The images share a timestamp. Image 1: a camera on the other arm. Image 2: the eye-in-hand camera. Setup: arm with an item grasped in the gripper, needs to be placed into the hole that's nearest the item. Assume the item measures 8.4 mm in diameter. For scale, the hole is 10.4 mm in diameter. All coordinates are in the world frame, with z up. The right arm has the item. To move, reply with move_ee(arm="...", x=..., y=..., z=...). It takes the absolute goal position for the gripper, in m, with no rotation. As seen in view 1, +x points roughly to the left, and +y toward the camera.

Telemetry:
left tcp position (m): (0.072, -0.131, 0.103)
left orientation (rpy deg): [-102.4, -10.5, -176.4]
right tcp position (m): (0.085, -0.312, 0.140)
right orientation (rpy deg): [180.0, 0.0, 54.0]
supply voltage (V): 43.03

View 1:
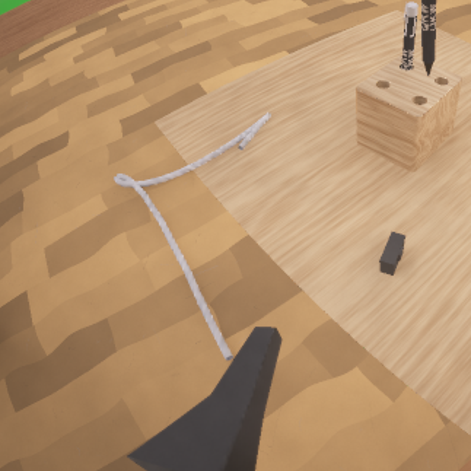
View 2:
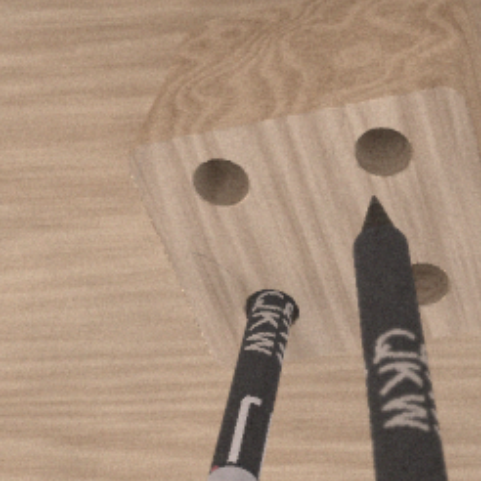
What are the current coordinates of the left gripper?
(0.072, -0.131, 0.103)

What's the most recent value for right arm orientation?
[180.0, 0.0, 54.0]

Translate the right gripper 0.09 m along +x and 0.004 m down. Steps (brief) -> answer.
Now at (0.085, -0.312, 0.140)
Move by (0.090, 0.000, -0.004)
x: 0.085 + 0.090 = 0.175
y: -0.312 + 0.000 = -0.312
z: 0.140 - 0.004 = 0.136
Answer: move_ee(arm="right", x=0.175, y=-0.312, z=0.136)
